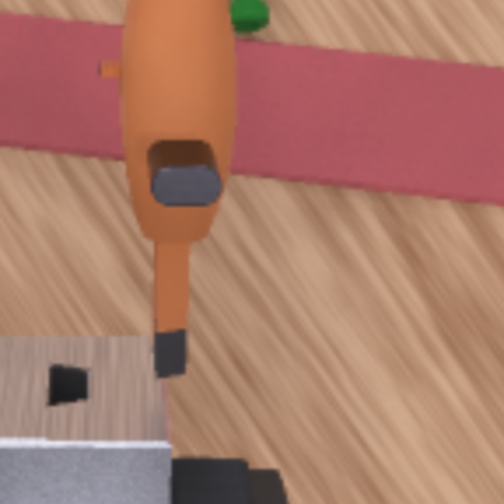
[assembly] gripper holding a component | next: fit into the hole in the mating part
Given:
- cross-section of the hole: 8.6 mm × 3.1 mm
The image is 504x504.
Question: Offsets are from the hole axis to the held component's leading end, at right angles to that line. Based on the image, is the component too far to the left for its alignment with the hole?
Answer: No

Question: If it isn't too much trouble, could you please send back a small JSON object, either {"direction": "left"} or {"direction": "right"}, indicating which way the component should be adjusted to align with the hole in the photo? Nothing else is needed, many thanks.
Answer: {"direction": "left"}

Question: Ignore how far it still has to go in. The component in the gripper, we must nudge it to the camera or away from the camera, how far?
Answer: Away from the camera, 2.1 mm.
